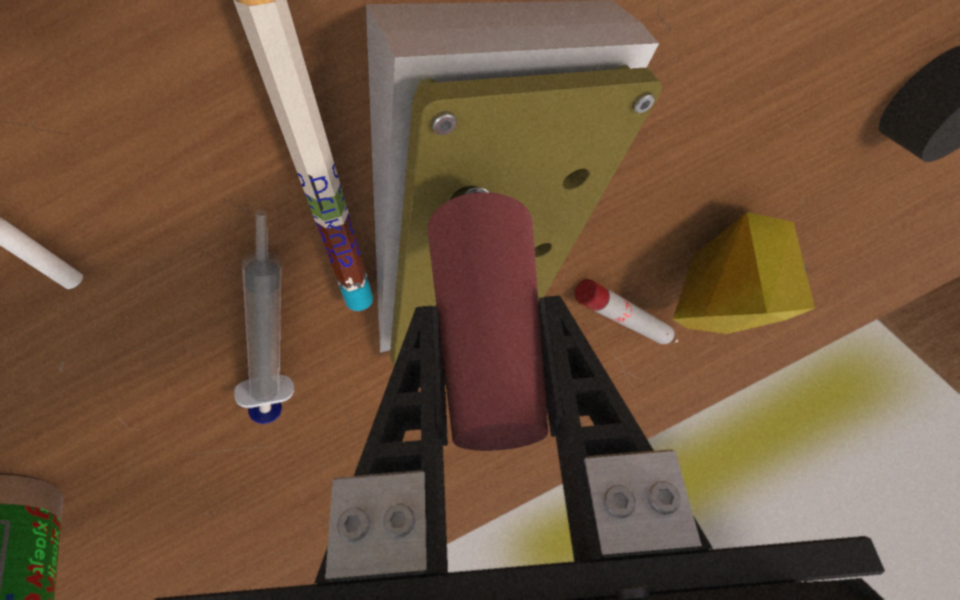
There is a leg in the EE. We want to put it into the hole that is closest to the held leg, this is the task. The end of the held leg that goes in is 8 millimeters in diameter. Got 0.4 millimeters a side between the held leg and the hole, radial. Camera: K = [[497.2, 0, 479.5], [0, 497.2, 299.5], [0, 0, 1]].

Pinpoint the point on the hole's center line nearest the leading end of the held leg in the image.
(467, 200)
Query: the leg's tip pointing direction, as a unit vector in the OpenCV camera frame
[-0.08, -0.85, 0.52]
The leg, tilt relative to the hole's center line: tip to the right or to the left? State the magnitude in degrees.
Right, 15°
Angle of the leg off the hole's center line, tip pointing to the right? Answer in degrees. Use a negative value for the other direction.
15
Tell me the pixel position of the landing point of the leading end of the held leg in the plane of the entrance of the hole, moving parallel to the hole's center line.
(475, 193)
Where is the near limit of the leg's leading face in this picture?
(473, 187)
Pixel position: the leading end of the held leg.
(477, 196)
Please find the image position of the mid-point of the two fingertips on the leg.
(488, 317)
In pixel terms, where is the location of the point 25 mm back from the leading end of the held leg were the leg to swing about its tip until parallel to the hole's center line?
(511, 267)
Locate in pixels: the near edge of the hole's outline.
(461, 188)
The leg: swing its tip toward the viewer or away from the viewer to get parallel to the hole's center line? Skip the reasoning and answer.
Toward
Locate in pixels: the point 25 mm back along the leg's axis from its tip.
(484, 269)
